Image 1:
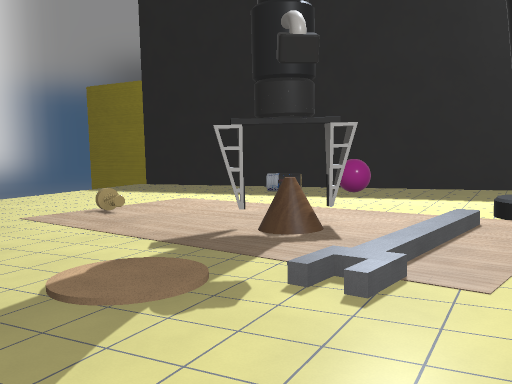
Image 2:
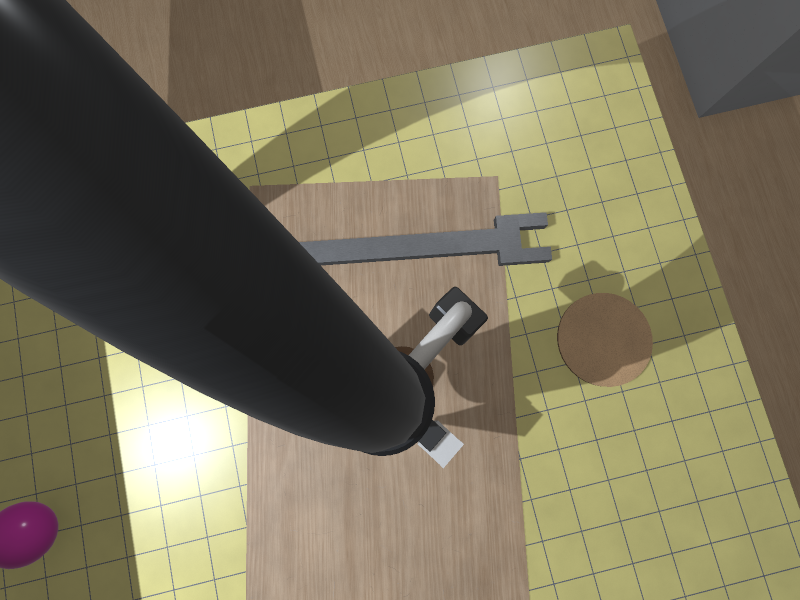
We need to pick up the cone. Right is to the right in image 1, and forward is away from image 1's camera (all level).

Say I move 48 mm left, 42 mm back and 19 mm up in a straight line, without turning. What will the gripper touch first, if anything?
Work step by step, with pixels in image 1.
Path of the gripper's tip: [286, 207] to [236, 194]
Height above the table: 19 mm to 37 mm
After 31 mm, a finger hits the cone at [307, 199].
Answer: The cone
